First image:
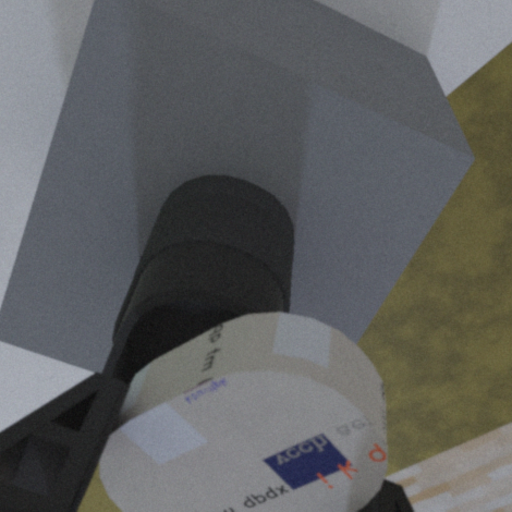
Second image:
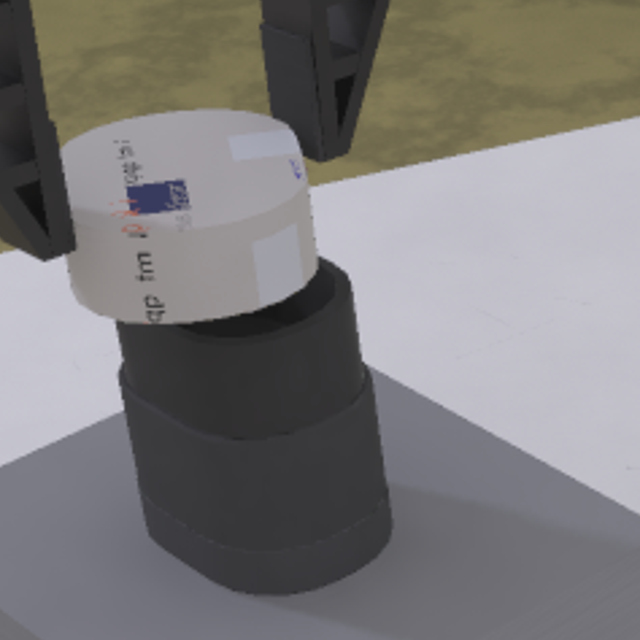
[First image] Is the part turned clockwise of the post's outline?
Yes.

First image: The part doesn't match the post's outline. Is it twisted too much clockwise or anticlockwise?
clockwise

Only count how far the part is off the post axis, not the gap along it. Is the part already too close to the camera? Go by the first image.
Yes

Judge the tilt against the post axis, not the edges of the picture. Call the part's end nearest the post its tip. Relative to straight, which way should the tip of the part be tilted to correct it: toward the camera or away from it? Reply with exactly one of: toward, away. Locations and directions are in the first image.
away

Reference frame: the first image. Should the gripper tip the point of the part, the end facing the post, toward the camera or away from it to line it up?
Away from it

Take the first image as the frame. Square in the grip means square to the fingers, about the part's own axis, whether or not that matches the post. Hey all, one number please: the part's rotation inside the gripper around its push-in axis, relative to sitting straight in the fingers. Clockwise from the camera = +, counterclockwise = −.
29.8°

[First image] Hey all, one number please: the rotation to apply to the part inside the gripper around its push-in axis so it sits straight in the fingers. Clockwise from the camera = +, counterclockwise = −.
-29.8°

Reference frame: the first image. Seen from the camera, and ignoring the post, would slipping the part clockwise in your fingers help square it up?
No

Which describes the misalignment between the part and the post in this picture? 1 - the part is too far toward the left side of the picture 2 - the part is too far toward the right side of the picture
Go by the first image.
2

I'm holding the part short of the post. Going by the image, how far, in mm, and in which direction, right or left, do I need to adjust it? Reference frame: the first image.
13.1 mm, left

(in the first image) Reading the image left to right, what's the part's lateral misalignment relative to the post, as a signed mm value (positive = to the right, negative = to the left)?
+13.1 mm

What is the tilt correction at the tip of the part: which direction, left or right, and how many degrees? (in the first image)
Left, 3.4°

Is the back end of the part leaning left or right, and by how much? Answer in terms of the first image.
Left, 3.4°

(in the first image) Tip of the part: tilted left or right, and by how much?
Right by 3.4°
